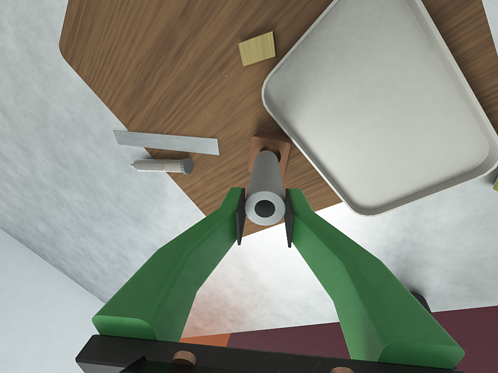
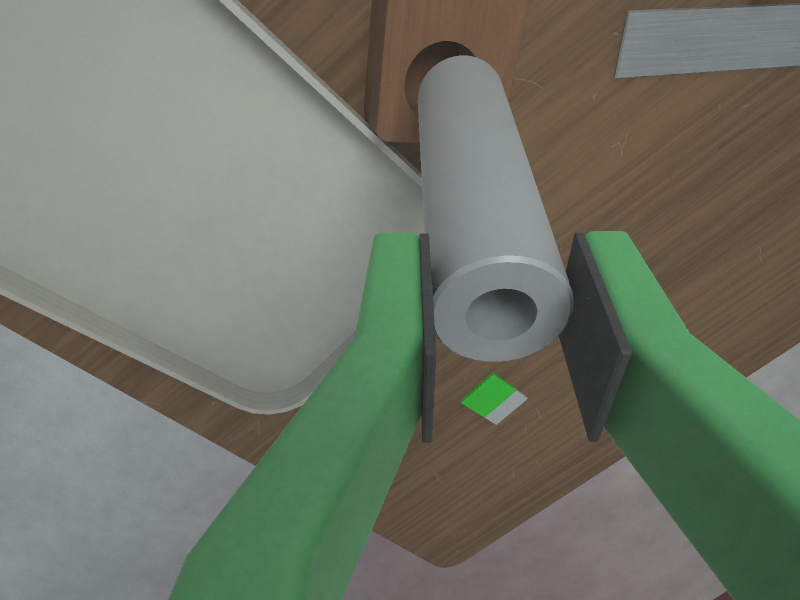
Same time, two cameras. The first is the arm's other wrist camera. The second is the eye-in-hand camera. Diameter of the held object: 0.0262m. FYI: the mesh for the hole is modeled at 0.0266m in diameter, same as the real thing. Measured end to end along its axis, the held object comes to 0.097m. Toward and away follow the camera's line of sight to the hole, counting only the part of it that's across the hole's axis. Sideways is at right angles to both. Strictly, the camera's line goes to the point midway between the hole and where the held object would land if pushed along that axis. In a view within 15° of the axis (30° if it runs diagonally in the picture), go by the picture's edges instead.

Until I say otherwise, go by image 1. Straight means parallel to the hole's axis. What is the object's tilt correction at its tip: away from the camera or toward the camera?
The tip needs 12° toward the camera.

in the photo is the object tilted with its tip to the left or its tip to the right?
left

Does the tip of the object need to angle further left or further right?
Further right
